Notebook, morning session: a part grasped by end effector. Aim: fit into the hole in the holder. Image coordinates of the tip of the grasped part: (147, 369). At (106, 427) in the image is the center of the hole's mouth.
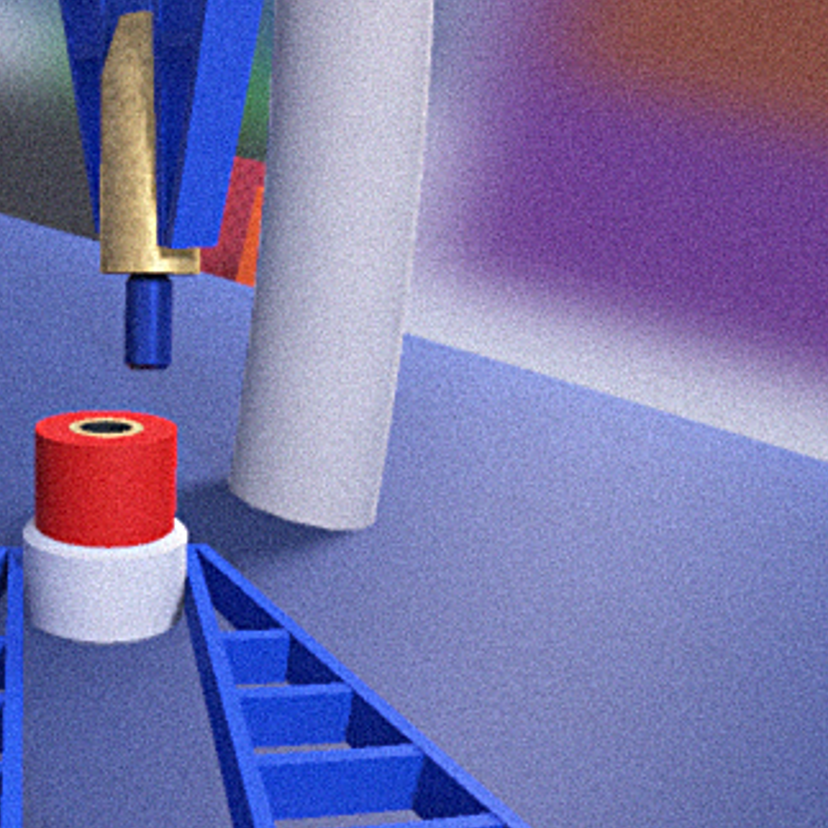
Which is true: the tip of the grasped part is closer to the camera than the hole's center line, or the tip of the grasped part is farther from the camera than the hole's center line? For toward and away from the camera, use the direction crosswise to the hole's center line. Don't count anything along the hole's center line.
Closer
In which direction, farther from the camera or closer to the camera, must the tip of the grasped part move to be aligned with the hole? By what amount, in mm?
Farther, 2.1 mm
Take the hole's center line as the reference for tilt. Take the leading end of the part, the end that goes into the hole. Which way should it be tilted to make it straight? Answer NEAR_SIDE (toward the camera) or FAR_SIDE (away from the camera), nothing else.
FAR_SIDE
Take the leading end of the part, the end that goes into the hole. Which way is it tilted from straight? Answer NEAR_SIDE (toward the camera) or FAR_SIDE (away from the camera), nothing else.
NEAR_SIDE
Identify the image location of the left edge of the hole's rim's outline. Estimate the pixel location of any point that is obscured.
(79, 427)
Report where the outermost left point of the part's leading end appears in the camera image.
(131, 369)
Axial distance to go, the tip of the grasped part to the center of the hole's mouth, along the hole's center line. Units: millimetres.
7.4 mm
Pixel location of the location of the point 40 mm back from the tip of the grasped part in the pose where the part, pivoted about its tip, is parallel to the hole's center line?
(149, 16)
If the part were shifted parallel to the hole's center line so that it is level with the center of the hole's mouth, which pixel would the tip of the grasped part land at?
(146, 432)
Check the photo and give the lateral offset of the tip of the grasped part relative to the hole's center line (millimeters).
5.2 mm
